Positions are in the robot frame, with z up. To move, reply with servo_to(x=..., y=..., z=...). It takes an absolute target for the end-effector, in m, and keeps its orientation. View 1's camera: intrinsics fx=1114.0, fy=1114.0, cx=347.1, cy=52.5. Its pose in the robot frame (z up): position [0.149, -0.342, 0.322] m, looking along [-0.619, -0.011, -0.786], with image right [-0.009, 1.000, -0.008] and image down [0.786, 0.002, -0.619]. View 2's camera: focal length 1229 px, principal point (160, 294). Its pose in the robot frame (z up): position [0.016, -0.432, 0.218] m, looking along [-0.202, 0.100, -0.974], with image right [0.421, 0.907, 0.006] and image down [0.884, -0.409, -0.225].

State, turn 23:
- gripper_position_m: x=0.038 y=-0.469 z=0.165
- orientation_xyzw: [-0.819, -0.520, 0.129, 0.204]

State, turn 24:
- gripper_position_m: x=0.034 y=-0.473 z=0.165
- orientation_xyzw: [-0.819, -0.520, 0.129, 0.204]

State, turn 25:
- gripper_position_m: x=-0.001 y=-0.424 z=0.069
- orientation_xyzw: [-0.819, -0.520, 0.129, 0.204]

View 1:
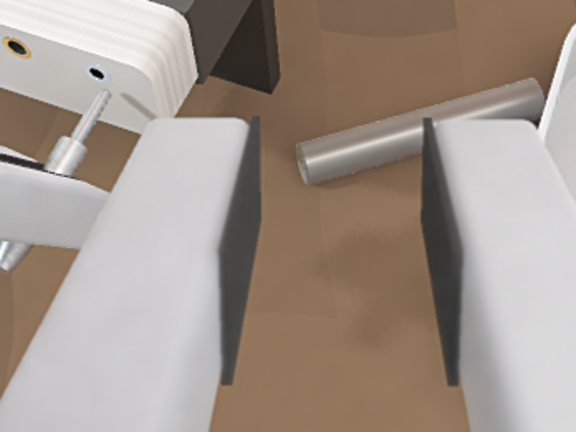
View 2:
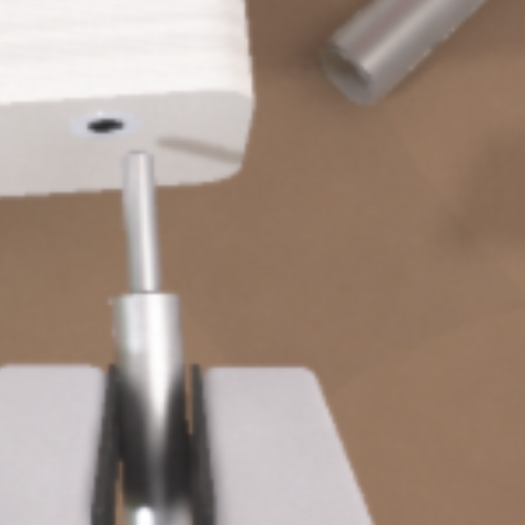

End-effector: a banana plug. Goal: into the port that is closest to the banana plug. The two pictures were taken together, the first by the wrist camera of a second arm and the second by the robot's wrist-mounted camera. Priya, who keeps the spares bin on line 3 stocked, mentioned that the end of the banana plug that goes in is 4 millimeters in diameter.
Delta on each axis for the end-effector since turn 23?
x=-0.039 y=0.045 z=-0.096
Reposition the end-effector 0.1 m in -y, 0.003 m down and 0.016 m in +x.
servo_to(x=0.015, y=-0.524, z=0.066)
